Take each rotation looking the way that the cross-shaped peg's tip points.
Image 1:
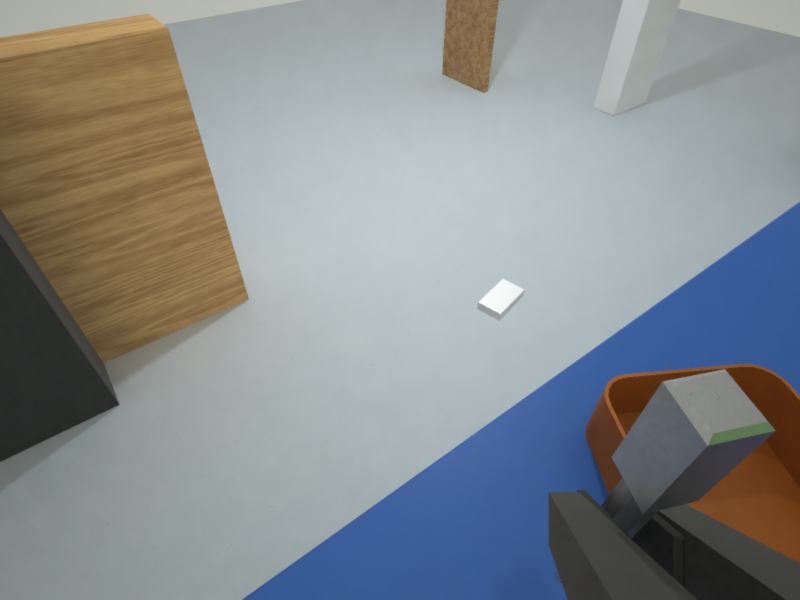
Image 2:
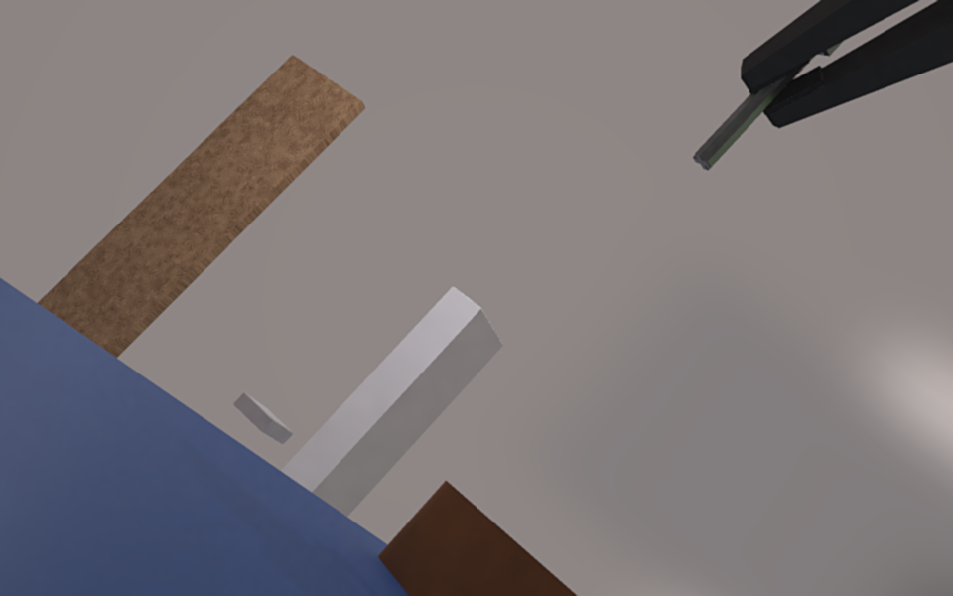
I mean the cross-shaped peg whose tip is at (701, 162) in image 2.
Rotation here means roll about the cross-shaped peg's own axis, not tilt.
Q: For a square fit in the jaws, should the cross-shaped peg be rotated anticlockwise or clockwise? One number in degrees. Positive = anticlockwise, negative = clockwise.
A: -12
